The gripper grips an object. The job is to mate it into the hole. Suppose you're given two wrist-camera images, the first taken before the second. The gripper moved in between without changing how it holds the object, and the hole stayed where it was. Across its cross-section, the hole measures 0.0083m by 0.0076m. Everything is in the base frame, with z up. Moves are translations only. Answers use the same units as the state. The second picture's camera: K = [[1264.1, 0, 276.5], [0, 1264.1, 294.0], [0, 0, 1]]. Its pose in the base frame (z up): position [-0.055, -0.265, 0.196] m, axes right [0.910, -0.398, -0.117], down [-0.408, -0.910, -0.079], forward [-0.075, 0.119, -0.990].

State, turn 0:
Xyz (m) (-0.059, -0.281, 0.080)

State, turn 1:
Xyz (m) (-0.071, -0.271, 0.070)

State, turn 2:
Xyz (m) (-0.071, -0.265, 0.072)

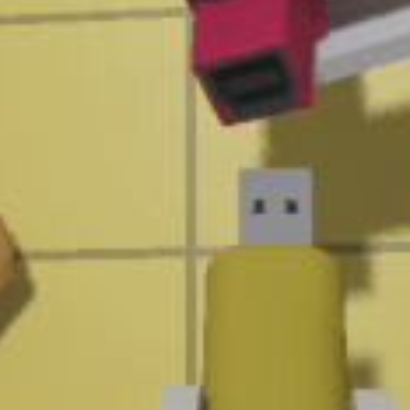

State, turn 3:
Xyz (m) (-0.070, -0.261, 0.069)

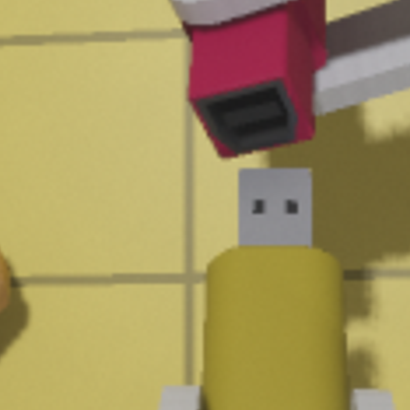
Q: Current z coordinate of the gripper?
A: 0.069
